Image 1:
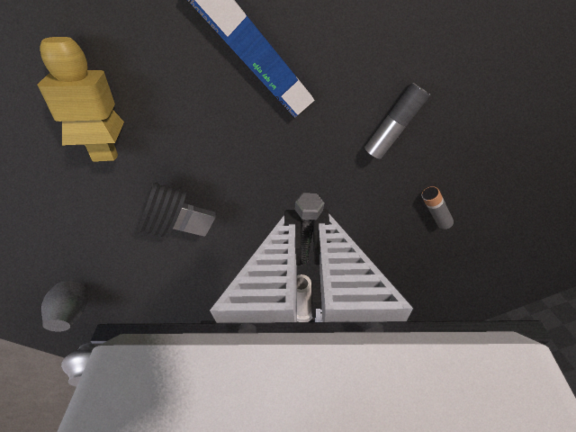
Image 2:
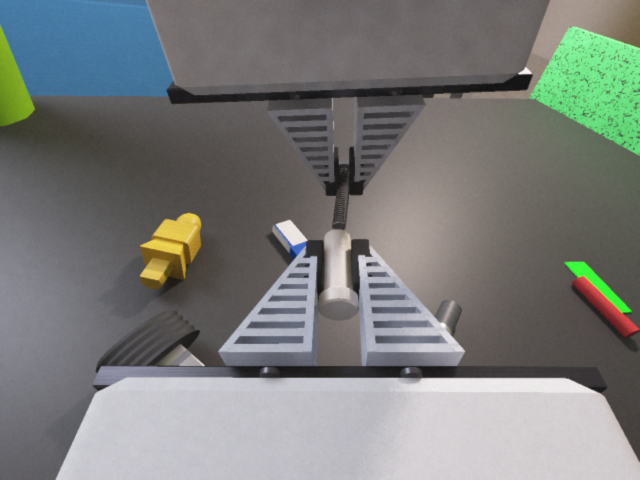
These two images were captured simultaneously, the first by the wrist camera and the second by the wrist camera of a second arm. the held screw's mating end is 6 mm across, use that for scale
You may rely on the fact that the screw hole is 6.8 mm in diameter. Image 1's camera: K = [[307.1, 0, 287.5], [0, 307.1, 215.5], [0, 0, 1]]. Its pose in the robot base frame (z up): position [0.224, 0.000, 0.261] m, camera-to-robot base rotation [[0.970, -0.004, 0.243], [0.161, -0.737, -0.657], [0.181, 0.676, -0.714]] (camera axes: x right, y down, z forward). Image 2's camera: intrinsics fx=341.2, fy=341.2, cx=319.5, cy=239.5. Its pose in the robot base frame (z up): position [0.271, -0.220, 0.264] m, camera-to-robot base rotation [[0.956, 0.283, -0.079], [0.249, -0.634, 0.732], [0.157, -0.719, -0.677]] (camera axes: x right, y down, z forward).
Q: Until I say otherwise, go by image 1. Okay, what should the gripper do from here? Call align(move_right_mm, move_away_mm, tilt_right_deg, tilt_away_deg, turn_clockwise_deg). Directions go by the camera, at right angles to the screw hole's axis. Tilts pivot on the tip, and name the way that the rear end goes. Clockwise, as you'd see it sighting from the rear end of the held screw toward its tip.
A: align(-1.0, -5.5, -6, 3, 0)
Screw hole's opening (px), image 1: (301, 283)
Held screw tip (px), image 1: (301, 260)
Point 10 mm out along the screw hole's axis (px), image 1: (300, 272)
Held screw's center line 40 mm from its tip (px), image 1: (309, 204)
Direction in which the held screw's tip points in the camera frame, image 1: [-0.04, 0.63, 0.77]
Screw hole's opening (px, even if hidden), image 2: (337, 238)
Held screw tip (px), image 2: (338, 227)
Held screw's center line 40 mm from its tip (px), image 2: (345, 167)
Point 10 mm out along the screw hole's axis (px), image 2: (337, 220)
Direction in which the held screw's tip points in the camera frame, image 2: [-0.12, 0.76, -0.64]
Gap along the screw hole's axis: 1.18 cm
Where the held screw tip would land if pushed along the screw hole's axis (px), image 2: (339, 248)
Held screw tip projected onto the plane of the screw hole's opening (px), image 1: (302, 273)
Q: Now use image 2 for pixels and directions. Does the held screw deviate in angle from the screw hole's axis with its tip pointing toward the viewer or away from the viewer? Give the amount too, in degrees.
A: Away, 3°
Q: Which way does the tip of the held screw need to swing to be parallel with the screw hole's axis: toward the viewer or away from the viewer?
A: Toward
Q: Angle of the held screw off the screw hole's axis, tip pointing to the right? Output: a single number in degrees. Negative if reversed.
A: -6
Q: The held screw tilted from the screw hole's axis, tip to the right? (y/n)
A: No
